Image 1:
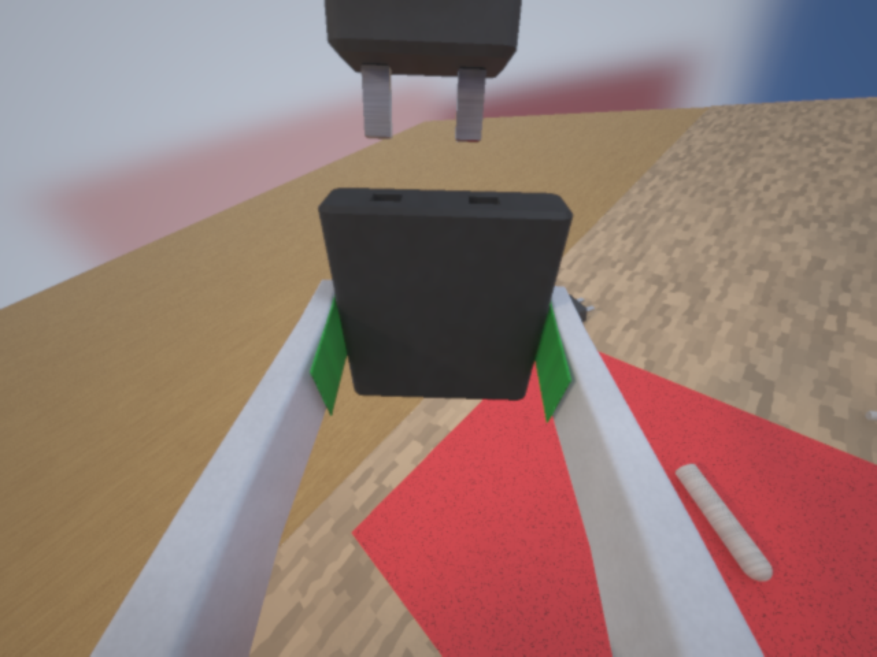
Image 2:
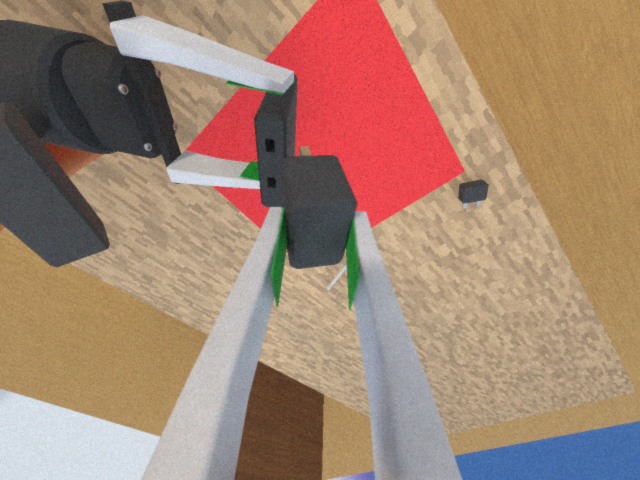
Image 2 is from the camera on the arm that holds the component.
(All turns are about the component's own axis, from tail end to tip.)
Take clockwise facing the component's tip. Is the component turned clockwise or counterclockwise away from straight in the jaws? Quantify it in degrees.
3 degrees counterclockwise
